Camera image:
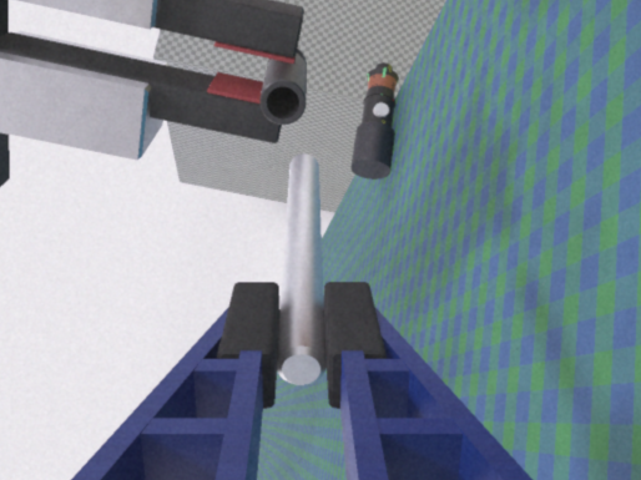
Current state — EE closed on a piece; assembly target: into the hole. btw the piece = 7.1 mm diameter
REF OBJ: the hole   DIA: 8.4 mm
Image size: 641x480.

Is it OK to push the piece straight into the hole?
No. Shift the piece 6 mm left and 11 mm to the near side. Then slide it straight in.
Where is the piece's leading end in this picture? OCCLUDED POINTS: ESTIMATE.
[304, 166]
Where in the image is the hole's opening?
[282, 102]
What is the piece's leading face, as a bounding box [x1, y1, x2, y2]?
[293, 155, 315, 176]
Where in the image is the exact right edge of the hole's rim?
[299, 104]
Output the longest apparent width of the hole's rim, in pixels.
33
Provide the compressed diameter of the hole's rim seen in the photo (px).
32
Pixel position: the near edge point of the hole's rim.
[283, 86]
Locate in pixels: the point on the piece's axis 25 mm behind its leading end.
[303, 211]
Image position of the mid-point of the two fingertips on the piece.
[301, 306]
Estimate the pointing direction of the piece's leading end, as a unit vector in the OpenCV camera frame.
[0.01, -0.49, 0.87]
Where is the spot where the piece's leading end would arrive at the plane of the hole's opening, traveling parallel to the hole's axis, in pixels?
[304, 144]
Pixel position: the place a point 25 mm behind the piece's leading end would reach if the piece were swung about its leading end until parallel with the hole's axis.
[303, 211]
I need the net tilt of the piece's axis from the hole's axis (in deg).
0
